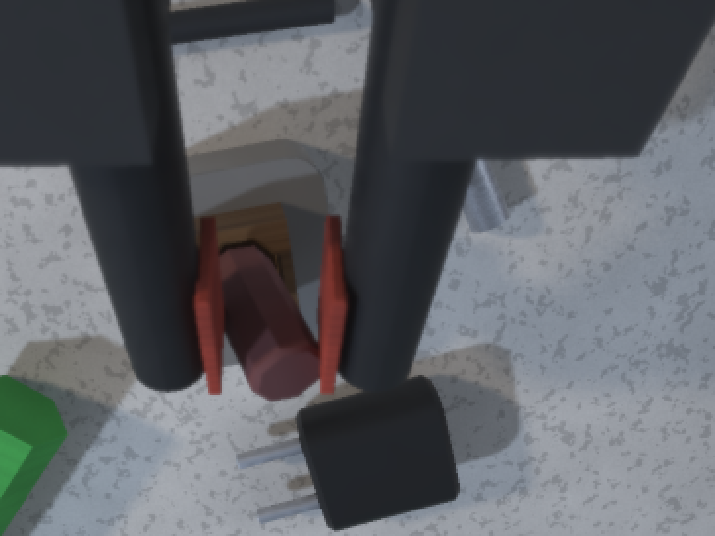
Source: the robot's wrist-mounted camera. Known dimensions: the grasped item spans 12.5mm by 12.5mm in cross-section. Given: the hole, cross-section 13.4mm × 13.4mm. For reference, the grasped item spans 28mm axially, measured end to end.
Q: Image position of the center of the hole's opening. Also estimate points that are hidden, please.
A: (244, 277)
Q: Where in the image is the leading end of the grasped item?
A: (236, 272)
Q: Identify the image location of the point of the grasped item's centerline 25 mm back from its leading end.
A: (284, 366)
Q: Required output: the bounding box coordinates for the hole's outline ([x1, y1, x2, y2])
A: [208, 241, 280, 310]
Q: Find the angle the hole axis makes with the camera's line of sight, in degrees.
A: 19°
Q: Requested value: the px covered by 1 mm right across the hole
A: 5.2
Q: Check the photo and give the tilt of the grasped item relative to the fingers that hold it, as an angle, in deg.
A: 82°
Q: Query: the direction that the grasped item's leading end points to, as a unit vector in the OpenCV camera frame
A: [-0.33, -0.73, 0.60]
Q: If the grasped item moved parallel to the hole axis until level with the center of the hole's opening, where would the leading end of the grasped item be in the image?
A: (235, 268)
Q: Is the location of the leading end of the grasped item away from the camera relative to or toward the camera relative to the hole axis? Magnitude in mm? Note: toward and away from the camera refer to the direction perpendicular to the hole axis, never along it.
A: toward, 2 mm
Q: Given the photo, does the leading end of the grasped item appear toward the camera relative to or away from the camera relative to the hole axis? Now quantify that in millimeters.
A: toward, 2 mm
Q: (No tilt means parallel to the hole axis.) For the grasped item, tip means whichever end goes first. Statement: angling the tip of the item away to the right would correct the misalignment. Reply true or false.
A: true
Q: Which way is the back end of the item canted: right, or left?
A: It's canted right.
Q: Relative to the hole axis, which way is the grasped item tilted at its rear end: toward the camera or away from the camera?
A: away
